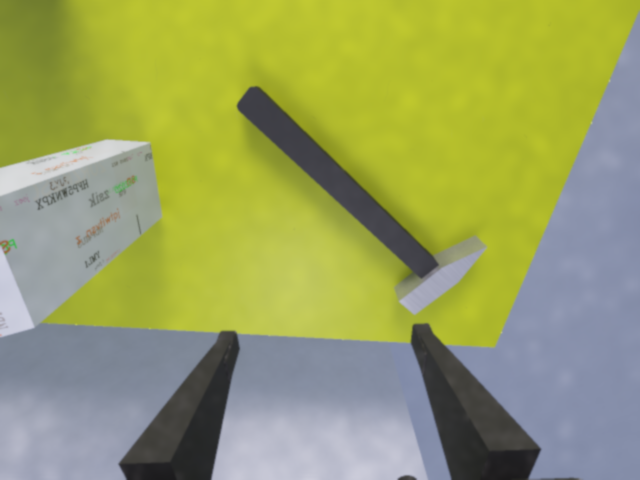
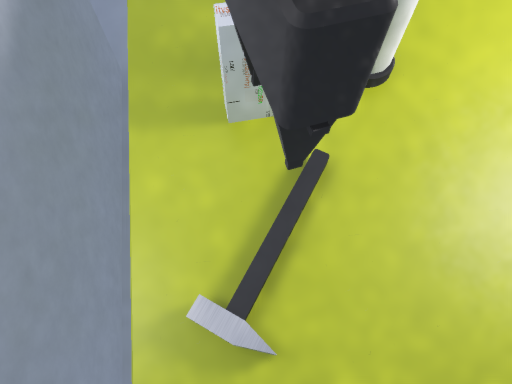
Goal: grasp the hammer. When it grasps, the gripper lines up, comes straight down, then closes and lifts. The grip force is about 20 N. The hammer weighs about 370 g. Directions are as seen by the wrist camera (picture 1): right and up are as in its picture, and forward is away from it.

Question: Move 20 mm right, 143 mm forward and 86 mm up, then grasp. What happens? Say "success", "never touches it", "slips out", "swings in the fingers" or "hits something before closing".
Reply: swings in the fingers
